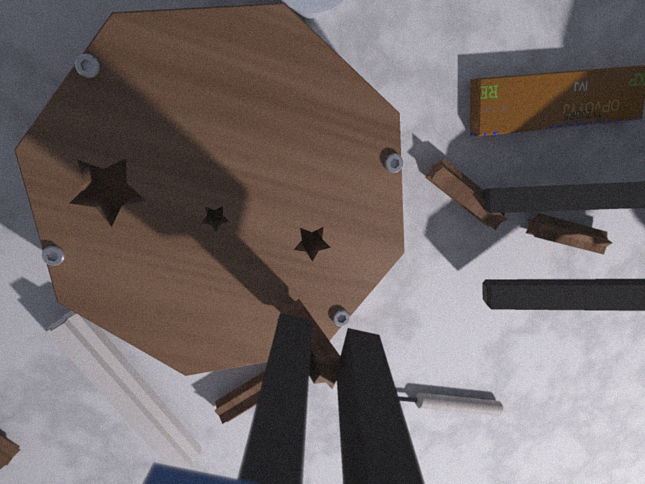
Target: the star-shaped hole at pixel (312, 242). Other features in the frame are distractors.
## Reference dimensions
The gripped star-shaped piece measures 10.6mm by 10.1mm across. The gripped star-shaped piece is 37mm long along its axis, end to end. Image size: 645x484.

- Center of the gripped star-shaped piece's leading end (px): (291, 312)
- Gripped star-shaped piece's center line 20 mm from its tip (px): (310, 341)
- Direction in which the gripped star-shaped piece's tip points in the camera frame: [-0.36, -0.33, 0.87]
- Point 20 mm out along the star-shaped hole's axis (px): (322, 260)
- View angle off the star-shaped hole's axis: 18°
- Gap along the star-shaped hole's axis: 3 mm
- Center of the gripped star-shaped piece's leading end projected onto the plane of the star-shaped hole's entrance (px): (290, 308)
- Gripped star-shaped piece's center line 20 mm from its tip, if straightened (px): (298, 339)
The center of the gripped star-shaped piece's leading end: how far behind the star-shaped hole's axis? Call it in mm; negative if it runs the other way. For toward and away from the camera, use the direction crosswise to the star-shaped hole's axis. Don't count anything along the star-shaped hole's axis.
+20
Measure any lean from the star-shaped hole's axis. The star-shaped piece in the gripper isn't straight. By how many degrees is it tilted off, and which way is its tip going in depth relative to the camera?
8°, tip toward the camera
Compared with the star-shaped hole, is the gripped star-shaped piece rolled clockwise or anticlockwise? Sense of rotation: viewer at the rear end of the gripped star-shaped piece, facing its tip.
Anticlockwise
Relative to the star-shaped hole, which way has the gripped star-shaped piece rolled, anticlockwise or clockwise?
Anticlockwise
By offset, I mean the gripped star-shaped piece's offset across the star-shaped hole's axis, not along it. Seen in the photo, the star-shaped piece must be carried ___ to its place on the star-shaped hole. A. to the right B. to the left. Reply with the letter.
A
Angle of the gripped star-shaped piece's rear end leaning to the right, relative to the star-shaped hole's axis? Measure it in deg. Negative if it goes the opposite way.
+9
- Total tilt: 12°
